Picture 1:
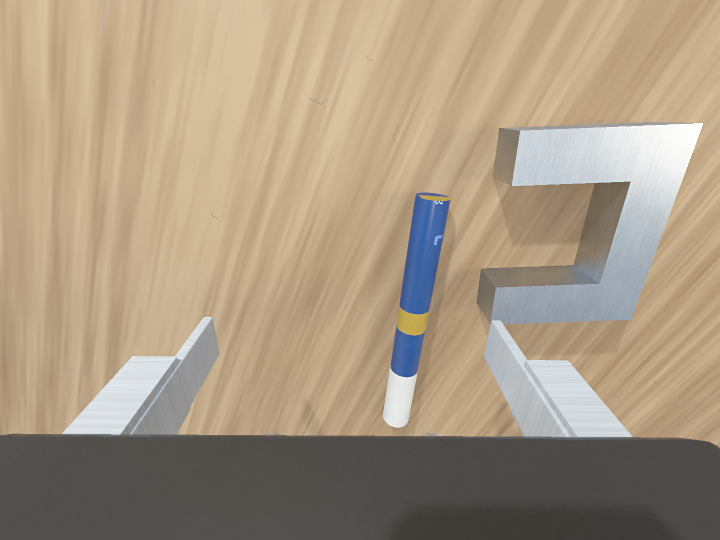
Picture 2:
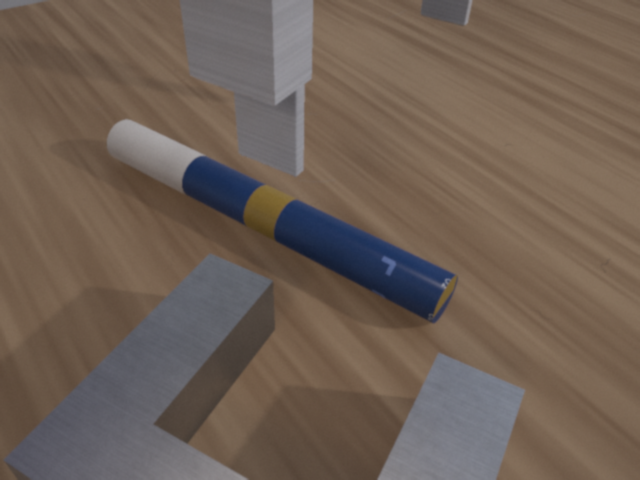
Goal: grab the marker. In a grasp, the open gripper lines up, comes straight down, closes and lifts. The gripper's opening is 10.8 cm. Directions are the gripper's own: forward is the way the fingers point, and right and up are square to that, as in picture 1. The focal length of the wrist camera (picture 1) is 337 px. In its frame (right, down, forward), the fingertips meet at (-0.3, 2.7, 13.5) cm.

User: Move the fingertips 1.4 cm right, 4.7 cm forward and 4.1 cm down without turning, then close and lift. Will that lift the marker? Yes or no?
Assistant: Yes
